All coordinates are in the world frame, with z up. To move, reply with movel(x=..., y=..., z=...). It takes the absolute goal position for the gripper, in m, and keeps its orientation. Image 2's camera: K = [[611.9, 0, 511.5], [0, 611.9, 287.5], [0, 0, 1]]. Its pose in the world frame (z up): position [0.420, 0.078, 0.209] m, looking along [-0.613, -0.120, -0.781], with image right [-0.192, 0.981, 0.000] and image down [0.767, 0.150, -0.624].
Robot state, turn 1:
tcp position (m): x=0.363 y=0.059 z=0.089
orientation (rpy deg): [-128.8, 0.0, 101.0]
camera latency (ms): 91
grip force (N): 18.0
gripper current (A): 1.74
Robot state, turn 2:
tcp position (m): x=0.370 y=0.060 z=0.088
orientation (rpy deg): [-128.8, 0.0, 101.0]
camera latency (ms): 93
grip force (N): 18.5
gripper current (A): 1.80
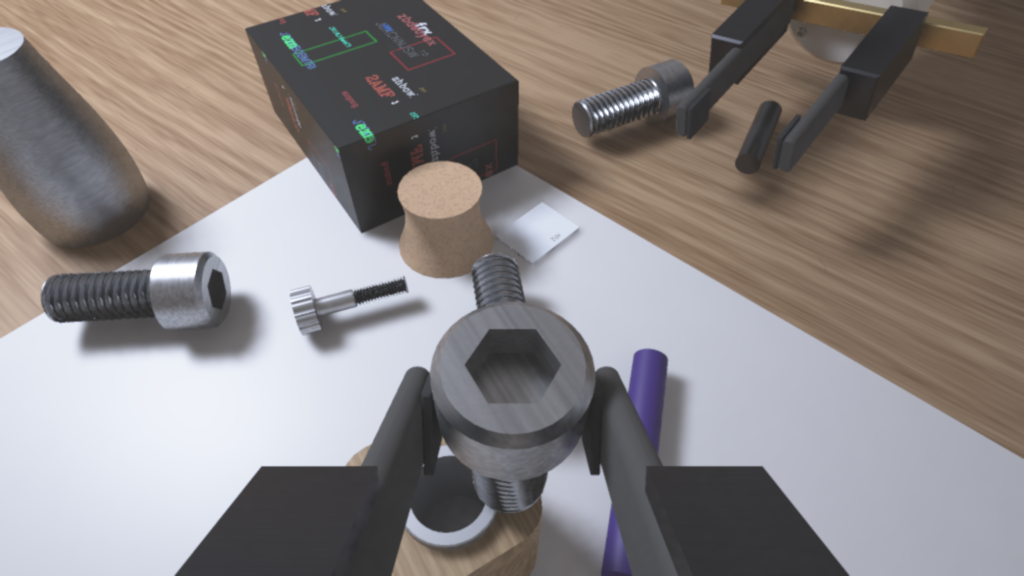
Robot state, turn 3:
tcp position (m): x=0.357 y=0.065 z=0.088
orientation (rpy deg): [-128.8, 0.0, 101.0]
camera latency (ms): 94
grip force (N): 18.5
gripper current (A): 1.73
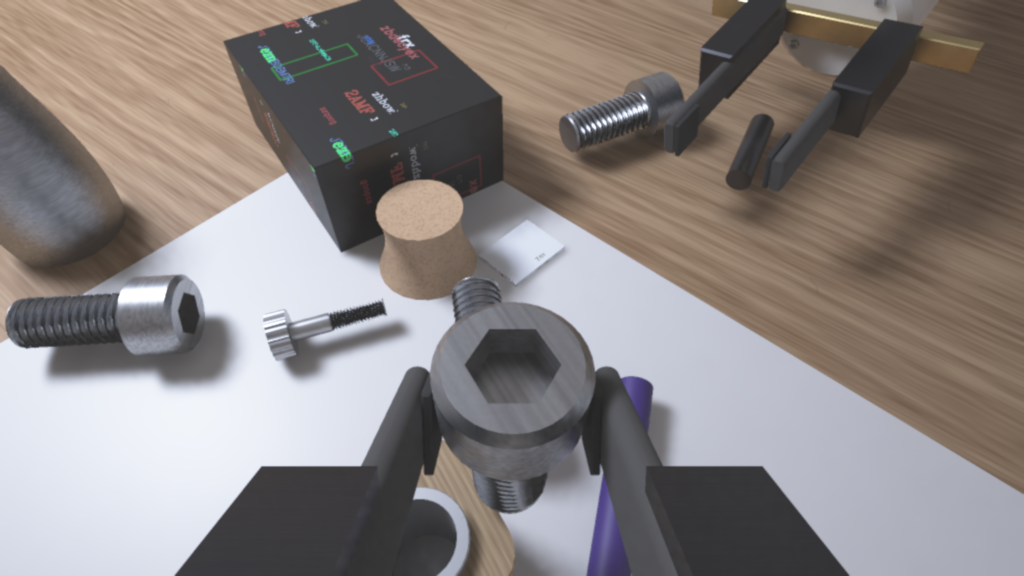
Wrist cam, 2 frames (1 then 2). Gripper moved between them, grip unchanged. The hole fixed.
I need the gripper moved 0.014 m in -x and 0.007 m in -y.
movel(x=0.343, y=0.058, z=0.088)
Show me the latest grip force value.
18.5 N
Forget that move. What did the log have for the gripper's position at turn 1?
x=0.363 y=0.059 z=0.089
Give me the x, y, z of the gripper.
x=0.357 y=0.065 z=0.088
